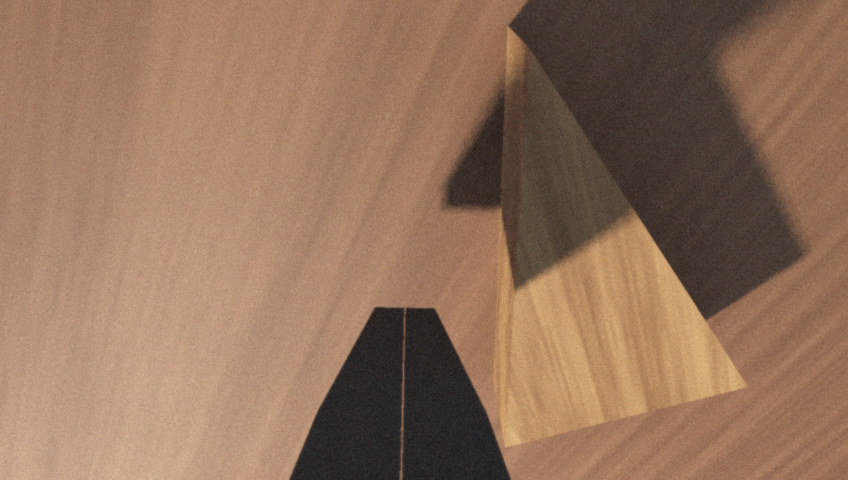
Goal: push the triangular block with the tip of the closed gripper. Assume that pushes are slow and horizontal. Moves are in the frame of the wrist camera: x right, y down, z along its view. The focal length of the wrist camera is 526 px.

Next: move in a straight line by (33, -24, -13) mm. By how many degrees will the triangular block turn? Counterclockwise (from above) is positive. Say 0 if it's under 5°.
-25

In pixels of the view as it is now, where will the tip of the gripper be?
(576, 200)
